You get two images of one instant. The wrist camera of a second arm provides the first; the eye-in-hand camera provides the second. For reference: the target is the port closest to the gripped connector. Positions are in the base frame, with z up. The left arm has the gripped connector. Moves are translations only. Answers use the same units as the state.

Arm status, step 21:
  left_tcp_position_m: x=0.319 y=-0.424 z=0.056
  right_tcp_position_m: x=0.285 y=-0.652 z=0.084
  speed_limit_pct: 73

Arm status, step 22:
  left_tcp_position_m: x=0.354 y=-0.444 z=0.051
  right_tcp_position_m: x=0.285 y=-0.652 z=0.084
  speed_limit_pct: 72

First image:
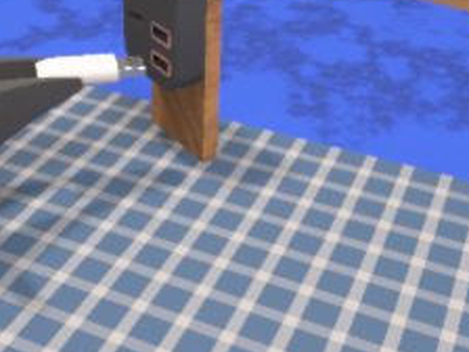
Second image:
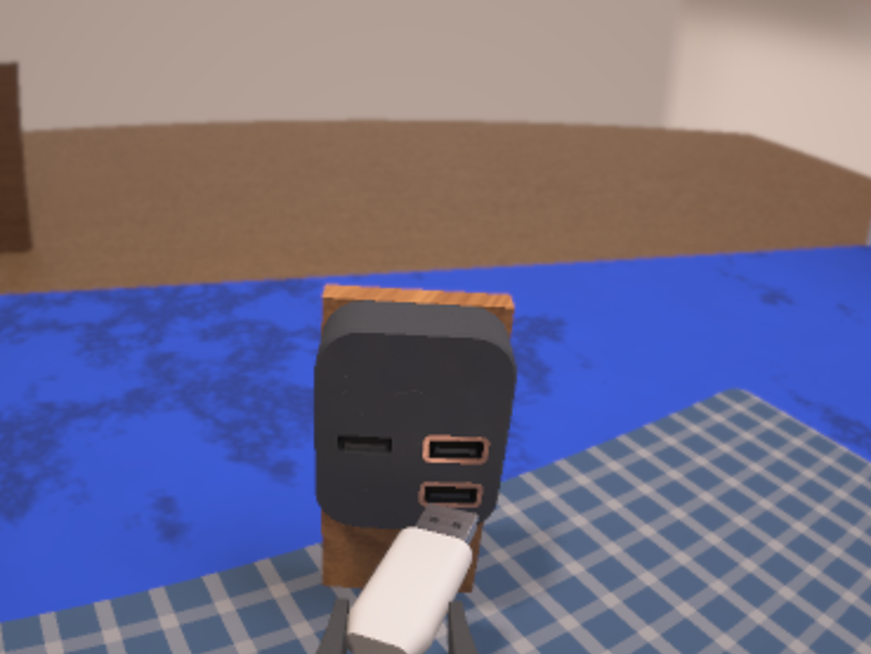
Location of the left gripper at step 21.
x=0.319 y=-0.424 z=0.056
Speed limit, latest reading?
72%
